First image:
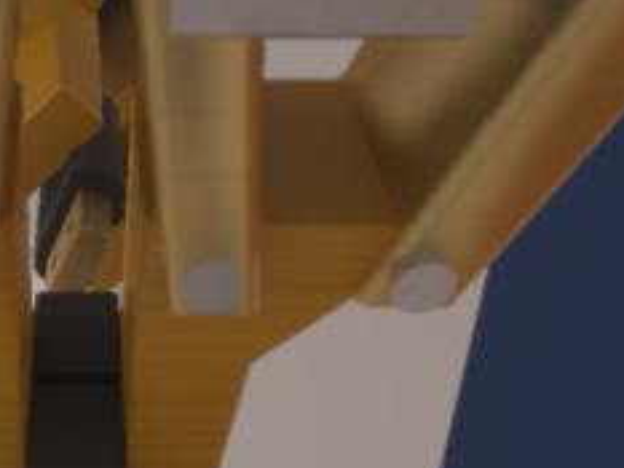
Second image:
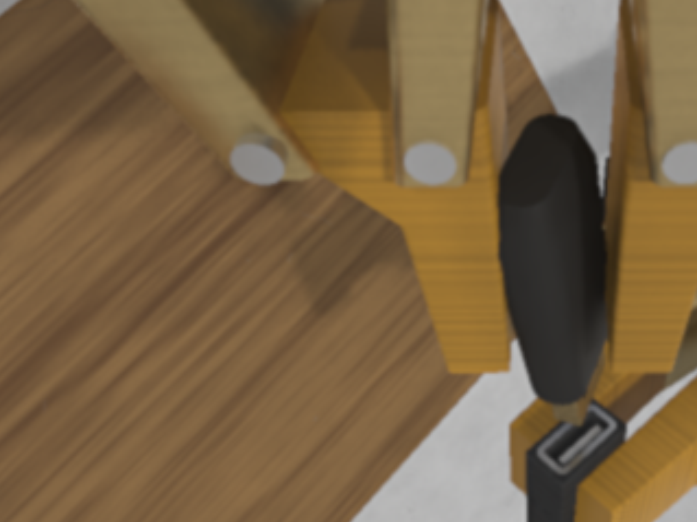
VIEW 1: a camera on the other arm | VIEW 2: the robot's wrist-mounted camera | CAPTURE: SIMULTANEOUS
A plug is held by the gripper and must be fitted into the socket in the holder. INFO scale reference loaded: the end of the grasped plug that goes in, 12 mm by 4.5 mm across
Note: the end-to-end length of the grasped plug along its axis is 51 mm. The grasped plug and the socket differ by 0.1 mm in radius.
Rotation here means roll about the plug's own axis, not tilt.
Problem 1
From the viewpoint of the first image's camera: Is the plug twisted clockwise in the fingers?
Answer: no
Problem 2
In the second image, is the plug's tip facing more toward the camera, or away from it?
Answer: away
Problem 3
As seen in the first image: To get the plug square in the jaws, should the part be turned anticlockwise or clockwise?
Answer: clockwise
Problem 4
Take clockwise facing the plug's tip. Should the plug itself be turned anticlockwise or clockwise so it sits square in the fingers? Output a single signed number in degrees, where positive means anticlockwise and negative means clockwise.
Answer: -21
